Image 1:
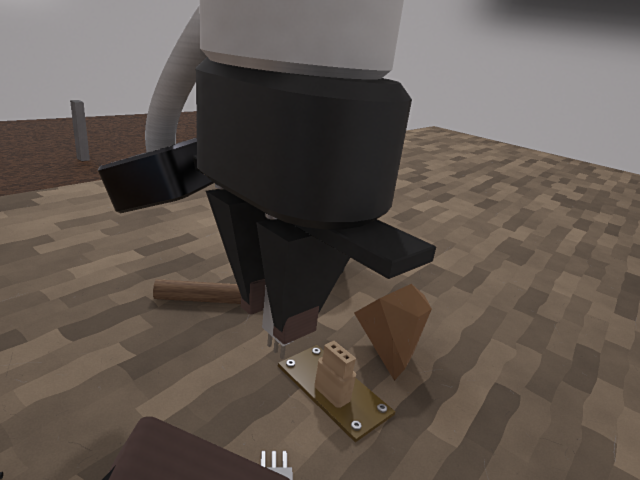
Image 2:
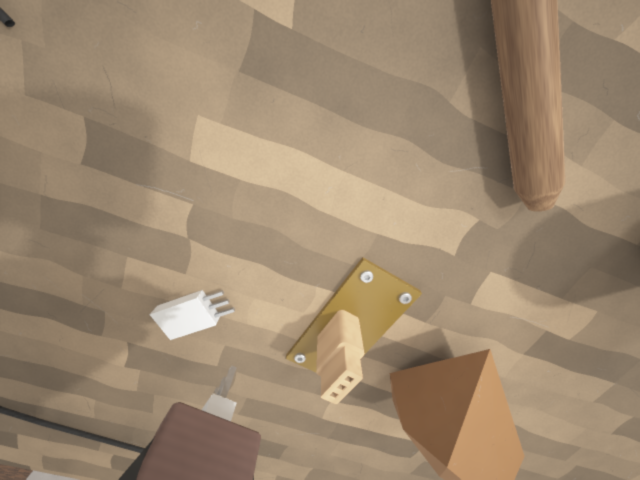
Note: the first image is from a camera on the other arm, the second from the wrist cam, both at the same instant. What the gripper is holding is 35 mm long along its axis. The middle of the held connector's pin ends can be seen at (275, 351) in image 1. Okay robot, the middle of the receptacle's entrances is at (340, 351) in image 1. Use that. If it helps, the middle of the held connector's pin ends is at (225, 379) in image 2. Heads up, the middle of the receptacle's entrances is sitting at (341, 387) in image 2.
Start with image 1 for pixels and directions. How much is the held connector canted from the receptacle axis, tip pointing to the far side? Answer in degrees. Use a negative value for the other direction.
0
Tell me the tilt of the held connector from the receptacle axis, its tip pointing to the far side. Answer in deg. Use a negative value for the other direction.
0
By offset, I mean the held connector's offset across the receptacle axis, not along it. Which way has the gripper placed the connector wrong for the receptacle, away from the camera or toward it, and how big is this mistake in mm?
Toward the camera, 28 mm.
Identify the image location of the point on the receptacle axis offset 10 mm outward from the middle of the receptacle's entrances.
(342, 337)
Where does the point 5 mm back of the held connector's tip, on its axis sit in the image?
(276, 343)
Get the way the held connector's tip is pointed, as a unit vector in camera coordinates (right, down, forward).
[-0.13, 0.89, 0.44]
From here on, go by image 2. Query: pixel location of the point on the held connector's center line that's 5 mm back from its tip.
(218, 396)
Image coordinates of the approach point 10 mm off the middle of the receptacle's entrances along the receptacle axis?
(342, 415)
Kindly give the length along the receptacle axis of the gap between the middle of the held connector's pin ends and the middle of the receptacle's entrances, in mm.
17 mm
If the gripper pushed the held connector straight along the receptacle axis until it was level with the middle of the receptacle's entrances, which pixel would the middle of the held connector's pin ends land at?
(241, 334)
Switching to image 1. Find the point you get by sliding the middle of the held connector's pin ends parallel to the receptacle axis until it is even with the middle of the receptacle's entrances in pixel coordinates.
(272, 378)
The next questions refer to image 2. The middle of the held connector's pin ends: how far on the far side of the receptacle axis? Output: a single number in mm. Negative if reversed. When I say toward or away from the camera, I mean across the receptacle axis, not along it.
-21
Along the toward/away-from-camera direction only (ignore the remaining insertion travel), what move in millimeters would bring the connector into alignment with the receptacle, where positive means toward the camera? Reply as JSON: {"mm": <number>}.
{"mm": -21}
